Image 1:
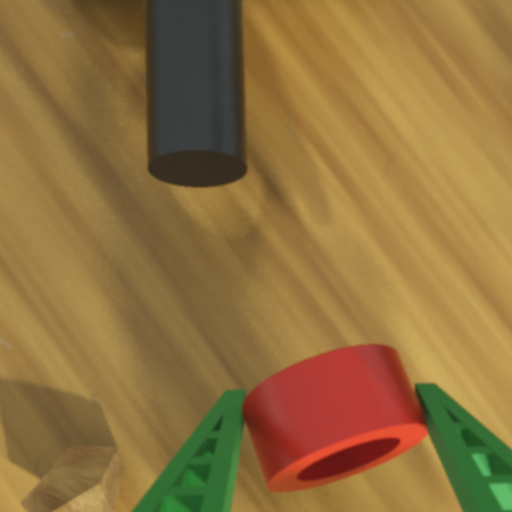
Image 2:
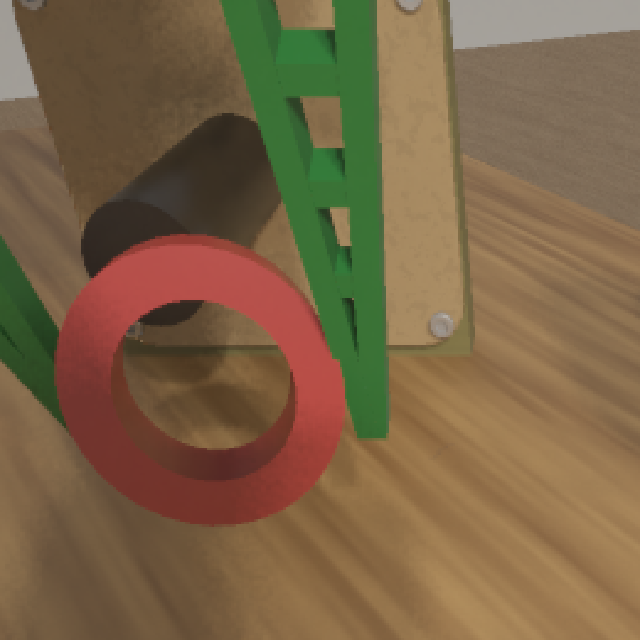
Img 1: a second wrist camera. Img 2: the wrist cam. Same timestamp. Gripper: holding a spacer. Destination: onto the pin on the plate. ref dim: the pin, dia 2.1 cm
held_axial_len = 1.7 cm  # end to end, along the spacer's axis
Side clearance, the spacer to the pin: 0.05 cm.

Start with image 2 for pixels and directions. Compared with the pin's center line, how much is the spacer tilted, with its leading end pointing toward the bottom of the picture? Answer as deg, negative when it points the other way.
12
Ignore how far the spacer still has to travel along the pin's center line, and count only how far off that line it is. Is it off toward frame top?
Yes
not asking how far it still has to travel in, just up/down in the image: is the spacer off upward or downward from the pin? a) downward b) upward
b
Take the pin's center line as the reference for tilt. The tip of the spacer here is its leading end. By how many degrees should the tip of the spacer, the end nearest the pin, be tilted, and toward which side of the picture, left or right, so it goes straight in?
17° to the right
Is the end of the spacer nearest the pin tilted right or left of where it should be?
left
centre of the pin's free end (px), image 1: (198, 169)
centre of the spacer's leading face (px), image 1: (320, 383)
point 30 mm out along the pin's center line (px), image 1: (201, 310)
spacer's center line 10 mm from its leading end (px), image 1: (336, 427)
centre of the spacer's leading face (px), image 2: (208, 369)
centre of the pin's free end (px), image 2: (144, 265)
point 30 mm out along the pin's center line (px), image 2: (81, 331)
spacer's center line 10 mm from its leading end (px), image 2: (207, 383)
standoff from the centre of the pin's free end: 46.2 mm
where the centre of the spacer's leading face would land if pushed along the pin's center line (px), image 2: (282, 260)
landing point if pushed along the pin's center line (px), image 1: (312, 164)
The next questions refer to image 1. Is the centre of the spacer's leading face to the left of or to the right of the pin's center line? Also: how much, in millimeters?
24.0 mm right
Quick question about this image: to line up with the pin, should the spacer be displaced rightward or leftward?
It should be displaced leftward.
